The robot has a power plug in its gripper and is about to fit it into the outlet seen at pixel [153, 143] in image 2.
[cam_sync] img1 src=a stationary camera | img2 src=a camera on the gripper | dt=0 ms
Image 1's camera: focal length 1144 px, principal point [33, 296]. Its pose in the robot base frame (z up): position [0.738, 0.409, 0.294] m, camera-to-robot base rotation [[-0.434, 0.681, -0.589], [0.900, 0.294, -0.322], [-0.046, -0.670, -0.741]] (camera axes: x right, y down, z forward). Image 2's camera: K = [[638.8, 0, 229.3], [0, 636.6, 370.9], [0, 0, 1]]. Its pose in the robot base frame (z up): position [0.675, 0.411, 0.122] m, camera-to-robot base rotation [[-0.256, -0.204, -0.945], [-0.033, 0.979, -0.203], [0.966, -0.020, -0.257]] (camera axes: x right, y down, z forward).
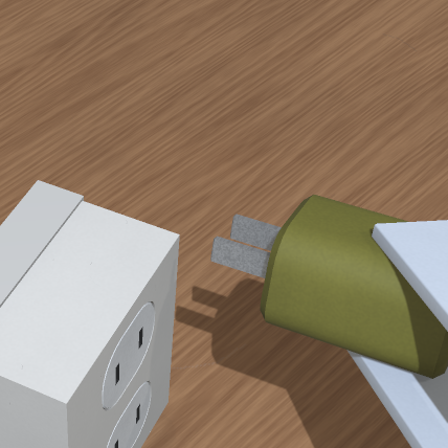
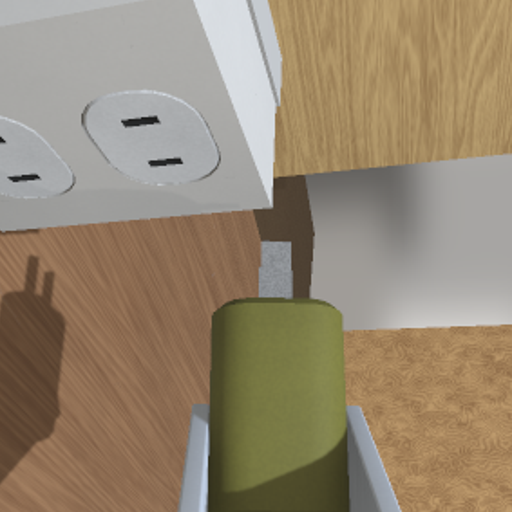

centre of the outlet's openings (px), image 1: [129, 355]
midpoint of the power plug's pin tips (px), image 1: [222, 236]
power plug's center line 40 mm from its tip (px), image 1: [384, 287]
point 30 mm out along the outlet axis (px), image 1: [245, 401]
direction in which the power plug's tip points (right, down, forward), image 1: [-0.87, -0.31, 0.39]
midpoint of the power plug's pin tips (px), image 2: [274, 255]
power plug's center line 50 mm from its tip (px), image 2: [275, 481]
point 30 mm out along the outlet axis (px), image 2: [139, 290]
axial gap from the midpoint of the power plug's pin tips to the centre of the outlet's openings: 10 mm
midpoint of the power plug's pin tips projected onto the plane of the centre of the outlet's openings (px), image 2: [275, 216]
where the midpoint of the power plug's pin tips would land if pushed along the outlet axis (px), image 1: [186, 224]

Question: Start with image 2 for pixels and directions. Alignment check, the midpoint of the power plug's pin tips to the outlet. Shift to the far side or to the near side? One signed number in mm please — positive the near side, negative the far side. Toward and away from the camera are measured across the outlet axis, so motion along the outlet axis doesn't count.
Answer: 24

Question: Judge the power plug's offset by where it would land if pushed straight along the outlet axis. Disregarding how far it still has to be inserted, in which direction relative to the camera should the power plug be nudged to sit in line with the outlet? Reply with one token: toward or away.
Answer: toward

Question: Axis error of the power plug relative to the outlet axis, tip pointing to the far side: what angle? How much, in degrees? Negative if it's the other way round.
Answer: 0

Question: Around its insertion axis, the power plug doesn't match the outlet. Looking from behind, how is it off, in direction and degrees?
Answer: Clockwise by 15°

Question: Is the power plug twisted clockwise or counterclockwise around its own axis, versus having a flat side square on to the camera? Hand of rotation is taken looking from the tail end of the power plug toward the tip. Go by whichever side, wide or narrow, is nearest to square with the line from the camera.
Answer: clockwise

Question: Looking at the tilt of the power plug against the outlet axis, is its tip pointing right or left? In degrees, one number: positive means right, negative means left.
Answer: -2

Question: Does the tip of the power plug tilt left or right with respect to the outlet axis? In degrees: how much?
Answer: left, 2°

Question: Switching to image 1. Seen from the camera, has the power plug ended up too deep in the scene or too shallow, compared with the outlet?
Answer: Too deep

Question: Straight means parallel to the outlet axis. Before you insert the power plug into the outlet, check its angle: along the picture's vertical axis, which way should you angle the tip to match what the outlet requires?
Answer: Up

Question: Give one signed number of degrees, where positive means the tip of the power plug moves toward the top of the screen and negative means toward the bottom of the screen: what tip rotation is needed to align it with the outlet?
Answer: 2
